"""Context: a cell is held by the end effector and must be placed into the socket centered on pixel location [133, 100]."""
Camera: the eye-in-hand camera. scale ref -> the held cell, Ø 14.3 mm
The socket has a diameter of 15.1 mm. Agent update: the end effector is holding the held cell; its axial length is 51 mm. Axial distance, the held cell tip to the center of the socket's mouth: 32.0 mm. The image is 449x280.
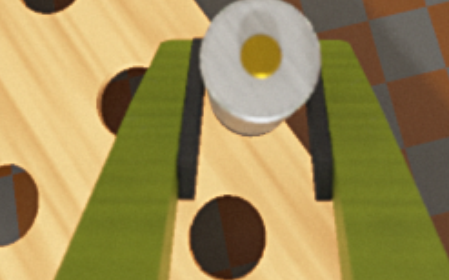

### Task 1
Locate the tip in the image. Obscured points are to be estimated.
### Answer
(250, 92)

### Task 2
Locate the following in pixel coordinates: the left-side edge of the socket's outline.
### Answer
(96, 100)

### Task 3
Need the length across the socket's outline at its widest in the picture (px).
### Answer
78 px

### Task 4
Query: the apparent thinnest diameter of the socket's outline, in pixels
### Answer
73 px

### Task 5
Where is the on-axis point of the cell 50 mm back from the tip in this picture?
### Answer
(260, 56)

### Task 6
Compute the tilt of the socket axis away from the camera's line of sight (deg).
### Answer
9°

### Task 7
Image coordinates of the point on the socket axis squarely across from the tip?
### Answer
(110, 80)

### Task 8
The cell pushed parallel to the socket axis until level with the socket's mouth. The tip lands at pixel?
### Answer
(251, 110)

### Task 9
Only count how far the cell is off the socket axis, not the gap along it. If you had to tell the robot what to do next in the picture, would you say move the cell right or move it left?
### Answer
I'd say move it left.

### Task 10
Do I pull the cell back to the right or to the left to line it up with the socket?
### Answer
left

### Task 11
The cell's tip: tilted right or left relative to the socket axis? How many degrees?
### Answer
left, 2°

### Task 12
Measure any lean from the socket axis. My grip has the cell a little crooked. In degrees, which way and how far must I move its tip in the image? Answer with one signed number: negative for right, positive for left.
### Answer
-2°

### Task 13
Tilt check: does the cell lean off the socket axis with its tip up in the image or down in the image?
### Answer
up

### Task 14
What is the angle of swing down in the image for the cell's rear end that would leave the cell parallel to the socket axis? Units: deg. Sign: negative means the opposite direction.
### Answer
-2

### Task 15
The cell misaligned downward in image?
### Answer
Yes

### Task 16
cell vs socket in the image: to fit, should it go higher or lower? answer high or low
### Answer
high
